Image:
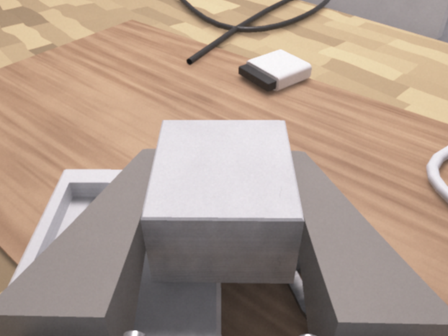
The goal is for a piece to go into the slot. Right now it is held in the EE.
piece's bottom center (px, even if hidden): (223, 225)
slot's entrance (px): (111, 226)
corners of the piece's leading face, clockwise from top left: (170, 181), (277, 181), (291, 282), (154, 281)
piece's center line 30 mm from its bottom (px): (222, 171)
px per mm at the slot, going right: 2.6
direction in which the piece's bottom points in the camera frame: [0.01, 0.82, 0.57]
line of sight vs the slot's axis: 42°
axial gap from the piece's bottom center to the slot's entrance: 1.6 mm
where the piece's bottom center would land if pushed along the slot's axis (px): (223, 228)
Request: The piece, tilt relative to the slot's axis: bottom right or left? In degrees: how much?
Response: right, 1°
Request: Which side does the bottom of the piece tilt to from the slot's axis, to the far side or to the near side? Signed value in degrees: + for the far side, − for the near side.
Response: 2
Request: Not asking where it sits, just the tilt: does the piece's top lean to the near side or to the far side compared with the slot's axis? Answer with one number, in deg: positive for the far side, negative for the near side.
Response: -2
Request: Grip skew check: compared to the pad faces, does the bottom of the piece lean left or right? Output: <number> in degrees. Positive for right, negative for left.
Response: 1
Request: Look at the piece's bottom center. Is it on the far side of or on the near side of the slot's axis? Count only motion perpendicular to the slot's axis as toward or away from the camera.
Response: near side
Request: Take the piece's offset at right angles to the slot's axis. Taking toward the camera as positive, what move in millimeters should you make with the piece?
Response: -9.1 mm
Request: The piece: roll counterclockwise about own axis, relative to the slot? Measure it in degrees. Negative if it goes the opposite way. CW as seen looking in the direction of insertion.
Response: -1
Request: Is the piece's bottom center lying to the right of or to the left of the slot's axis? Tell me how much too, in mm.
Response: right, 44.0 mm
